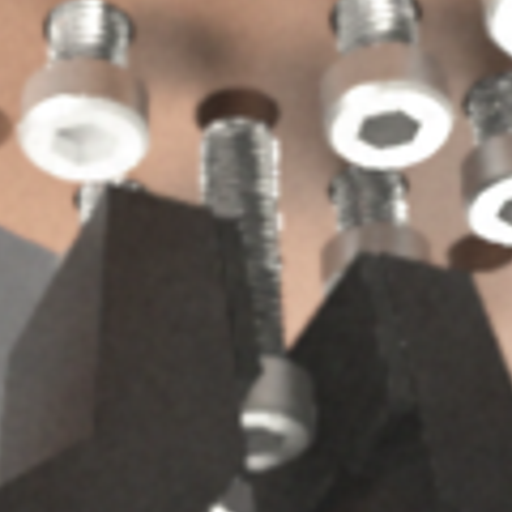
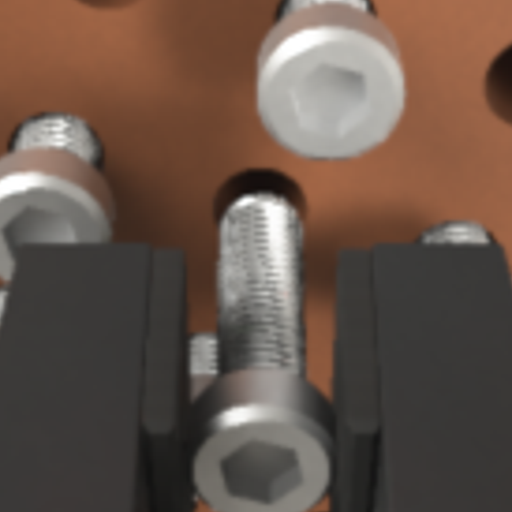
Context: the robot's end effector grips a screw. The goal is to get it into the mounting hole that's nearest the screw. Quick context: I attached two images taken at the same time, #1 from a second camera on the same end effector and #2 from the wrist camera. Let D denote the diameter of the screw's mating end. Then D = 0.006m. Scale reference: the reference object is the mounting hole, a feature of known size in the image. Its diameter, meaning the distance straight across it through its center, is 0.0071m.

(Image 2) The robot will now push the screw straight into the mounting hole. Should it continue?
Yes. It's lined up and straight, so push it straight in.
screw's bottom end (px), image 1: (236, 140)
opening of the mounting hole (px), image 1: (236, 115)
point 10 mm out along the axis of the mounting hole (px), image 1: (241, 215)
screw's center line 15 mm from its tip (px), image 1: (243, 298)
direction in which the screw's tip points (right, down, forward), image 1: [-0.02, -0.66, 0.75]
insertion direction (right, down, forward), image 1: [-0.02, -0.66, 0.75]
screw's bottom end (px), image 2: (261, 228)
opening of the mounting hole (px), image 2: (260, 209)
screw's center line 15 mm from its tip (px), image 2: (261, 351)
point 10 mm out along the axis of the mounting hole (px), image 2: (260, 285)
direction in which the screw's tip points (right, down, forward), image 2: [0.00, -0.64, 0.77]
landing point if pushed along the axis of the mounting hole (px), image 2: (261, 209)
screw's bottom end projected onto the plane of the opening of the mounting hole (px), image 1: (235, 114)
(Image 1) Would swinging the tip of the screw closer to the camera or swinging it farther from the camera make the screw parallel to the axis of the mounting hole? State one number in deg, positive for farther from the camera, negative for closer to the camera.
0
